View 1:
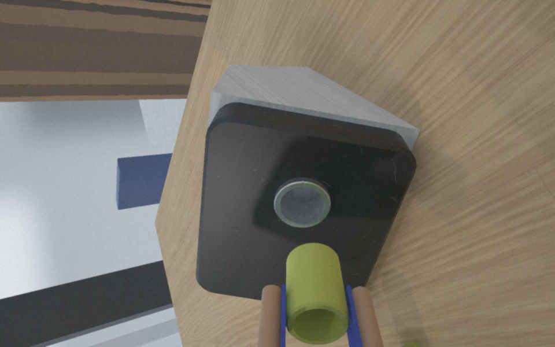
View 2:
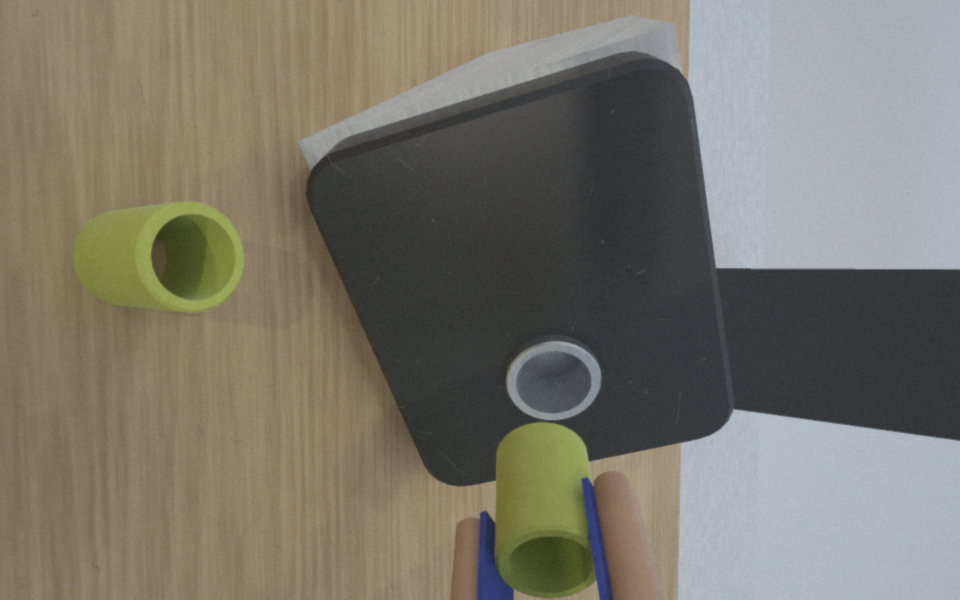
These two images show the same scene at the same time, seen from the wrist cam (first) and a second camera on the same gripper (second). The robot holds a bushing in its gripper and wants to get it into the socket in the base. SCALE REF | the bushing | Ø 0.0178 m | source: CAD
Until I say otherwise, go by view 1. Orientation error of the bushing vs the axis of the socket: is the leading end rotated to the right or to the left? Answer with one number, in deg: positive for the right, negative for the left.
-1
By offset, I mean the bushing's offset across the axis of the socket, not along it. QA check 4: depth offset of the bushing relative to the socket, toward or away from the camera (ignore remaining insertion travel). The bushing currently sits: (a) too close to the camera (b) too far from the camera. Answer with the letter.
b
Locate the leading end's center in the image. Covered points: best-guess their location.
[312, 263]
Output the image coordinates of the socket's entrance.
[302, 206]
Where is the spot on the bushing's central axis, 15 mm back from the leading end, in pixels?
[315, 298]
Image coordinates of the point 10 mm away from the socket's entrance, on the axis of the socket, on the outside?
[302, 221]
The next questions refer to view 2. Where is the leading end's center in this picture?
[541, 457]
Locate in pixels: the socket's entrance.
[553, 383]
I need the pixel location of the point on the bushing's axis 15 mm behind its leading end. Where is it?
[546, 518]
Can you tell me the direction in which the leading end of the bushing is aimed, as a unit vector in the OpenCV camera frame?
[0.03, -0.48, 0.87]
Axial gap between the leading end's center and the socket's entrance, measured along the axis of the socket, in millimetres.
28 mm
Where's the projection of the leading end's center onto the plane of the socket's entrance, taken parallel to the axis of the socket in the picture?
[534, 376]
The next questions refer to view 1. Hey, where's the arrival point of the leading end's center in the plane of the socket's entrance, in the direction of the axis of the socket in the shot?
[310, 213]
